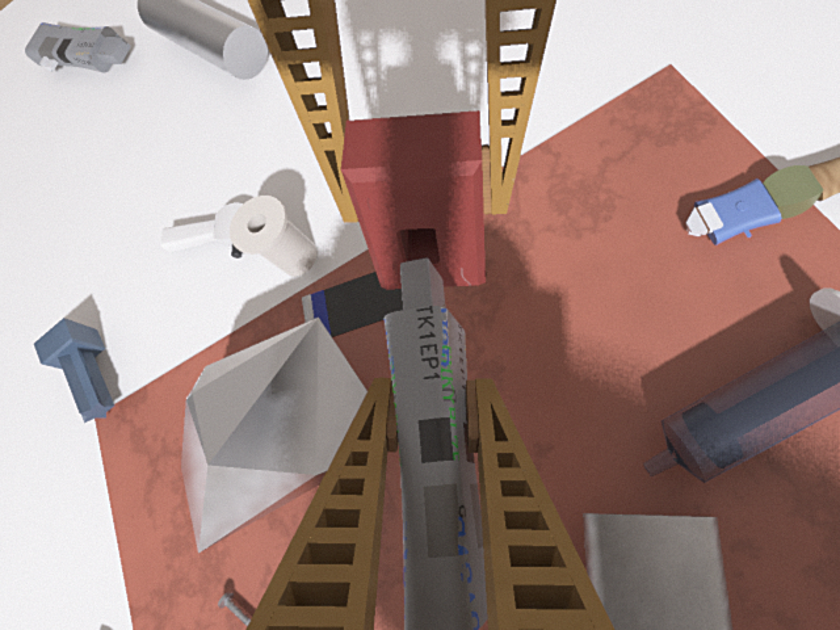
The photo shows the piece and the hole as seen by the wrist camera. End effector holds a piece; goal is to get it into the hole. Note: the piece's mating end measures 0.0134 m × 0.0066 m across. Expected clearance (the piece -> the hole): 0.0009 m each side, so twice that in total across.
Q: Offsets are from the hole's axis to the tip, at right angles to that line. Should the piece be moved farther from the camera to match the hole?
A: Yes
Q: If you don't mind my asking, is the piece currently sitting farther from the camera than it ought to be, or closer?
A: closer
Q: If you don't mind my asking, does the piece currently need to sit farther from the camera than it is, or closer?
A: farther
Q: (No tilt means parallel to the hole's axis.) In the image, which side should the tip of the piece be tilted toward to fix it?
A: Right
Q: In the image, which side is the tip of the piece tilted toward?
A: Left
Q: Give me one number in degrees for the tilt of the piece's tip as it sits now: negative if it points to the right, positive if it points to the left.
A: +5.8°
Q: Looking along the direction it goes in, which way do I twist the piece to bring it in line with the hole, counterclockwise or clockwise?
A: Twist it 10.0° clockwise.
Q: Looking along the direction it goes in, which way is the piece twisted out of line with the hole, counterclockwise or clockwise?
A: It's twisted 10.0° counterclockwise out of line.
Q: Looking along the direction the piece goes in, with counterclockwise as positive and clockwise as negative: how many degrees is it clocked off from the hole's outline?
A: 10.0°
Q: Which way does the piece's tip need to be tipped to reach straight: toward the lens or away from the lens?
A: Away from the lens, by 9.3°.
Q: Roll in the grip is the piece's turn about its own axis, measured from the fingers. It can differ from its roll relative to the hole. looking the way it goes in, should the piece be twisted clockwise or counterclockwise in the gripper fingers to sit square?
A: clockwise
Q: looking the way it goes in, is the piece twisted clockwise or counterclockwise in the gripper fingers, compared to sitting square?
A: counterclockwise
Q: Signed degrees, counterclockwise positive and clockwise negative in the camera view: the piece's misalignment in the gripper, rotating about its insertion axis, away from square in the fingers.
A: 15.3°
